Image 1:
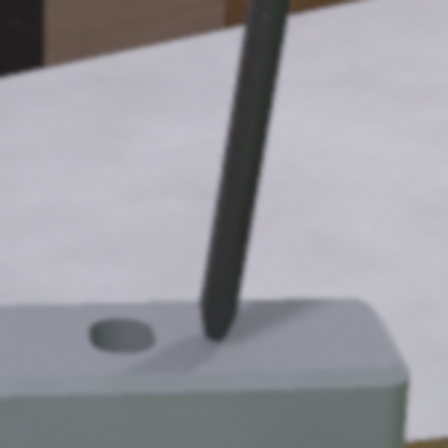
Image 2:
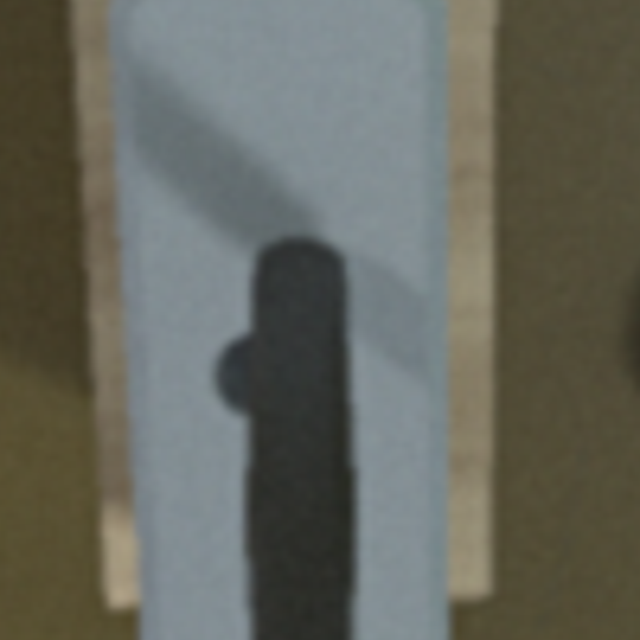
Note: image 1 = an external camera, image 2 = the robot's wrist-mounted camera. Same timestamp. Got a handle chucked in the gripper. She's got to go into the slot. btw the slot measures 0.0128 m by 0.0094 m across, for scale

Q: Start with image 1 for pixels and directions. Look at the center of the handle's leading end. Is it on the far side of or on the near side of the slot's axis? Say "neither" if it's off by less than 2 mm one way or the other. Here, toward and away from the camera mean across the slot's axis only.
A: neither
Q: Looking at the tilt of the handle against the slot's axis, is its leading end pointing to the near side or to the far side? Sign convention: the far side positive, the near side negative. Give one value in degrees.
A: -1
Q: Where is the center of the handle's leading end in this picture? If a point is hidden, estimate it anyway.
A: [213, 334]
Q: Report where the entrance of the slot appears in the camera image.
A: [121, 335]
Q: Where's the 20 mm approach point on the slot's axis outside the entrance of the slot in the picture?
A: [124, 204]
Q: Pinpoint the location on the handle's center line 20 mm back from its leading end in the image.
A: [235, 203]
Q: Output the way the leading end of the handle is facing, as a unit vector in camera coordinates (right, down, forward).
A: [-0.13, 0.89, 0.44]
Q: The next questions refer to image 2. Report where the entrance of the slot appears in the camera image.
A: [282, 375]
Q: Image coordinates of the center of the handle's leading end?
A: [298, 252]
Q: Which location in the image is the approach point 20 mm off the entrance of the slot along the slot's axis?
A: [281, 494]
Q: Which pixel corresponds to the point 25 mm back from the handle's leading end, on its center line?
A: [299, 363]
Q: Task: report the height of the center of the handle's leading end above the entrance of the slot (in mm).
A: 1
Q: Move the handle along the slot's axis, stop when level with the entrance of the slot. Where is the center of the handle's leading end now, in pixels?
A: [298, 248]
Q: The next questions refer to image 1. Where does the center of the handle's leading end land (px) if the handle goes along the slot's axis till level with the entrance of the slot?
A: [213, 338]
